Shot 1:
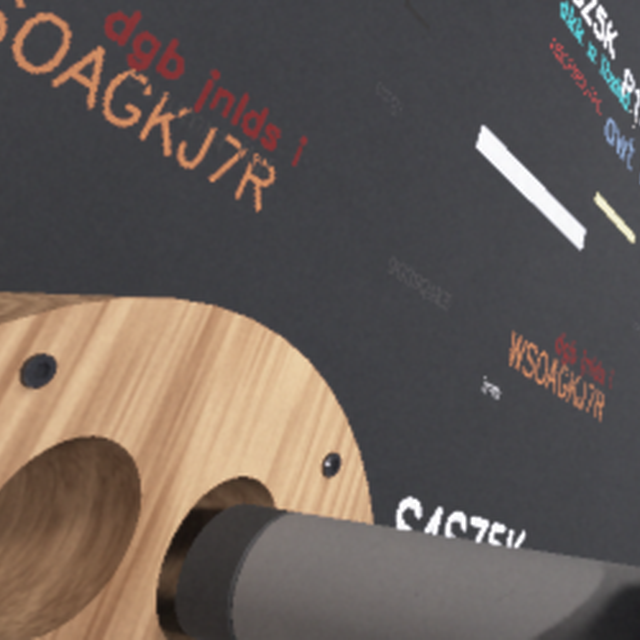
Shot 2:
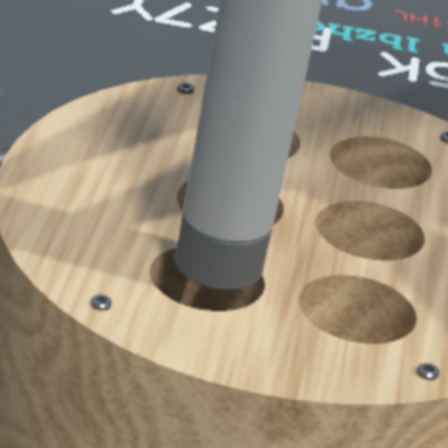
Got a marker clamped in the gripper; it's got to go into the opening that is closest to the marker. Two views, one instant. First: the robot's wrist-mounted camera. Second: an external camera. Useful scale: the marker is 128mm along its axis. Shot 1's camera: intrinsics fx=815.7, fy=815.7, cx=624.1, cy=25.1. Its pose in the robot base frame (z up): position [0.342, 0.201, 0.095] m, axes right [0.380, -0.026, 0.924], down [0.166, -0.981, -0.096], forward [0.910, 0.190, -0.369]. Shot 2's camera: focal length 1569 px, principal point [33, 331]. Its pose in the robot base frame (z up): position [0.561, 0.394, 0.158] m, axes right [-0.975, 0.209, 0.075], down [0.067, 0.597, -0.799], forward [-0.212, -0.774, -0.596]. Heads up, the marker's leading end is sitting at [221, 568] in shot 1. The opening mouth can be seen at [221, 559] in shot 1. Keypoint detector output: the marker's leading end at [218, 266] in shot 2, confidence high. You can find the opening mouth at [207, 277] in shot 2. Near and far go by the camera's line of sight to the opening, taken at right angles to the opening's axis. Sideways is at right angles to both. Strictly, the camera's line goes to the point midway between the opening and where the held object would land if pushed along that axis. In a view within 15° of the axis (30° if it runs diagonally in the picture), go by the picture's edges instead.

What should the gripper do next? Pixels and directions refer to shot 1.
It's lined up and straight, so guide it straight in.
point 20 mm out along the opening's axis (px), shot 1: [315, 577]
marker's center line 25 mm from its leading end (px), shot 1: [342, 593]
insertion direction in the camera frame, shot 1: [-0.92, 0.10, 0.37]
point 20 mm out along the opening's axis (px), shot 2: [221, 196]
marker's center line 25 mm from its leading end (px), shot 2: [238, 163]
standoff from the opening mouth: 2.4 mm
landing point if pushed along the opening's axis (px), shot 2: [216, 276]
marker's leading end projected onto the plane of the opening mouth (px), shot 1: [211, 566]
